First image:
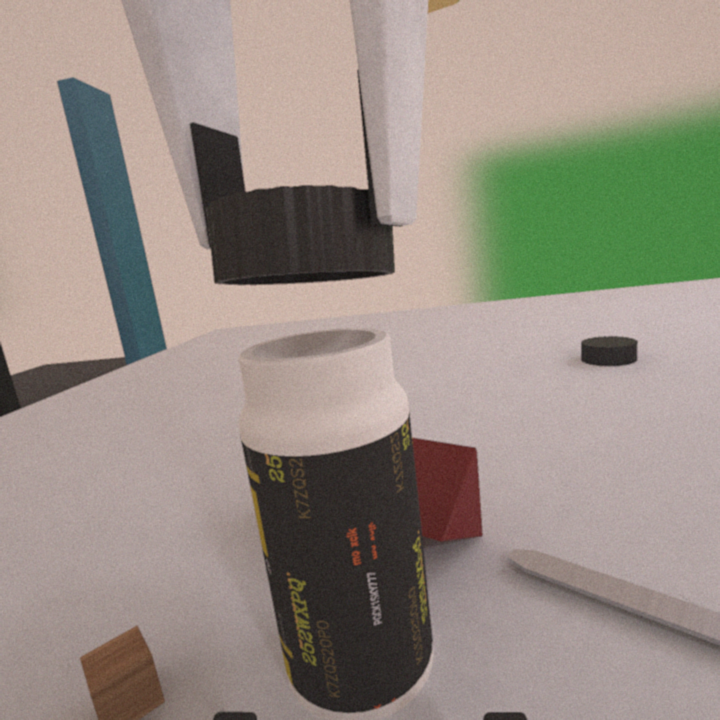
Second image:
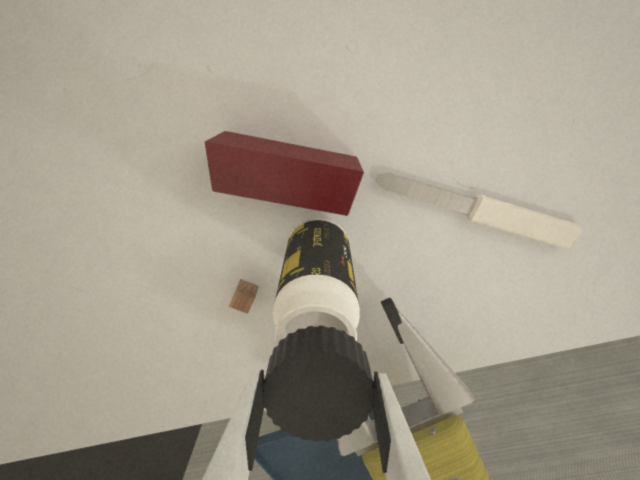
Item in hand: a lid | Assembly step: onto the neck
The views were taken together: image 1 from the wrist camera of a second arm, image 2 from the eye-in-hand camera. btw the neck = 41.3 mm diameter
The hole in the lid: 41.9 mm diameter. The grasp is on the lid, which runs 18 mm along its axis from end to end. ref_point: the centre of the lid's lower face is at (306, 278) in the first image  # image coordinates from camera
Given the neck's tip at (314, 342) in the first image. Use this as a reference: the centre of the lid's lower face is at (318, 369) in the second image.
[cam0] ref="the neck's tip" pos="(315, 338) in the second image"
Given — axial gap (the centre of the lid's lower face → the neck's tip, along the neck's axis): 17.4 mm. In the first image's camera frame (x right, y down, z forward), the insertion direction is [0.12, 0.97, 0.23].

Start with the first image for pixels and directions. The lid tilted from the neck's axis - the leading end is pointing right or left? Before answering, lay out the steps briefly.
Leading end at (306, 278)
10 mm back along its center line: (303, 239)
If it were straight, that would be at (300, 239)
The difference has a component of 2.7 px right
At about 3.93 px/mm, that's 2.7 / 3.93 = 0.7 mm
Its back end leans asin(0.7 / 10) = 4° that way, so its leading end points left
Answer: Left

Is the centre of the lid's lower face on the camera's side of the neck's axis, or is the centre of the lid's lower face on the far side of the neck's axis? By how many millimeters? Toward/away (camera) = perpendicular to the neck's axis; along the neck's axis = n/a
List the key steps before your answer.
The first image: leading end at (306, 278), neck at (314, 342)
The second image: leading end at (318, 369), neck at (315, 338)
Let g be the gap along the axis, d the offset away from the first image's camera, and s the offset to the right in the first image
s ≈ 0.4 mm
In the first image it looks 16.6 mm out along the axis: 0.98 g + 0.18 d = 16.6
In the second image it looks 13.2 mm out along the axis: 0.67 g - 0.62 d - 0.41 s = 13.2
Solving: g = 17.4 mm, d = -2.7 mm
Answer: Camera's side, 2.7 mm

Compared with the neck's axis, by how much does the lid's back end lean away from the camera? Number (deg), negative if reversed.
+6

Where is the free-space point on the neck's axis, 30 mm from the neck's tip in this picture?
(297, 229)

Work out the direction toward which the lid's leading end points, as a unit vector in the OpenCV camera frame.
[0.06, 0.99, 0.12]

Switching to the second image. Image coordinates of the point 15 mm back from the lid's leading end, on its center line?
(318, 393)

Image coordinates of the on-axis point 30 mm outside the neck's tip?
(314, 388)

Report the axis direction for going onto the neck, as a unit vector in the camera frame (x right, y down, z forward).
[0.01, -0.43, 0.90]

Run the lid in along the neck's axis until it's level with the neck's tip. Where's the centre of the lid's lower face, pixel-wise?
(319, 342)

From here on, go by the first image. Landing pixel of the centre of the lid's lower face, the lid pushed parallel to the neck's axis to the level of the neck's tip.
(316, 344)

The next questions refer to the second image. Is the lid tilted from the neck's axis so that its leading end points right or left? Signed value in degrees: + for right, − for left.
0

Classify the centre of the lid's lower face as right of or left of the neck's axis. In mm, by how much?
Right, 1.8 mm
